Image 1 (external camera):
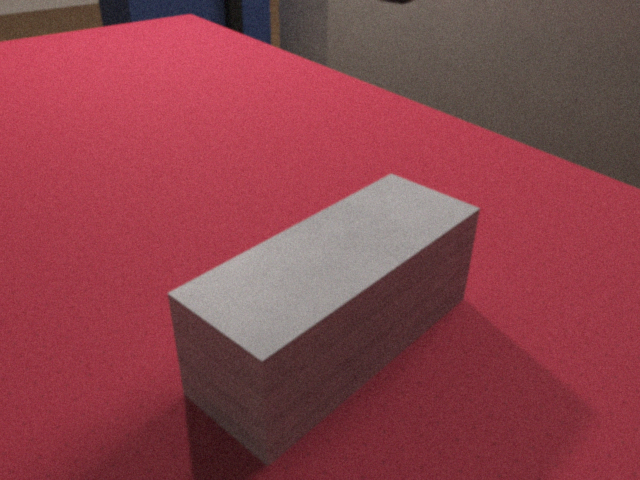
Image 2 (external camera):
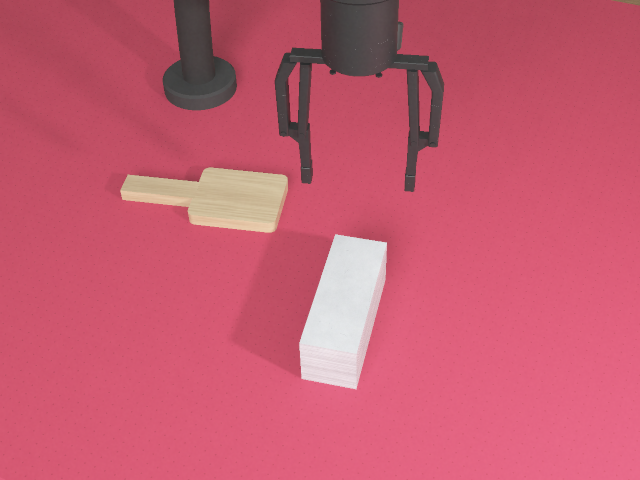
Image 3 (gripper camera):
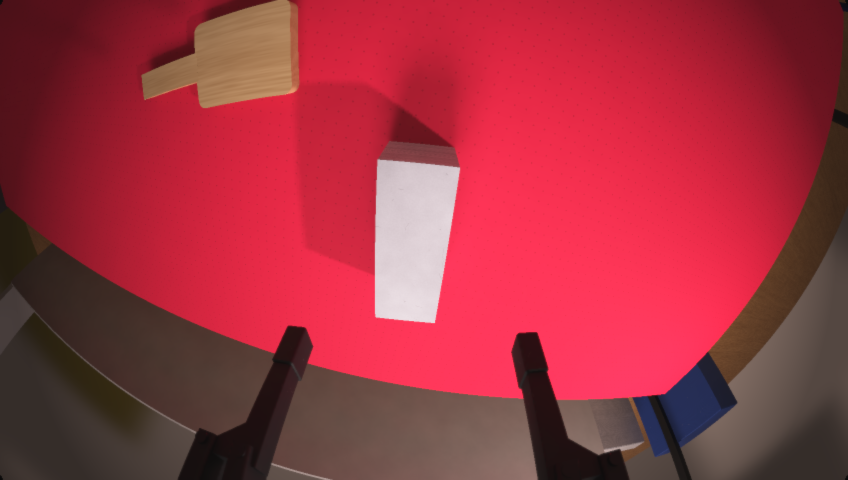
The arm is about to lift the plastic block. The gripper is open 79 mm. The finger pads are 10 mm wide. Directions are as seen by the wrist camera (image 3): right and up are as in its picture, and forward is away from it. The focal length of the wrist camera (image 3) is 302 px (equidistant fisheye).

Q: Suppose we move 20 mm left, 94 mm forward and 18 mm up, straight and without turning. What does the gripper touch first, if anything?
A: Nothing

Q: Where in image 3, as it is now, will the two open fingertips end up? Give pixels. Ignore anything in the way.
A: (330, 269) and (444, 271)

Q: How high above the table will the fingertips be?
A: 69 mm

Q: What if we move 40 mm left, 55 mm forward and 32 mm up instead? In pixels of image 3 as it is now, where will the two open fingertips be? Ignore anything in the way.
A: (280, 250) and (413, 252)

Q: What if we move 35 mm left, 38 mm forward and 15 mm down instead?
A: (279, 336) and (422, 347)

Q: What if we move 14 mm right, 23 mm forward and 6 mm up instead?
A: (355, 311) and (528, 312)

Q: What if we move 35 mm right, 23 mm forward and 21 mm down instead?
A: (402, 366) and (563, 360)
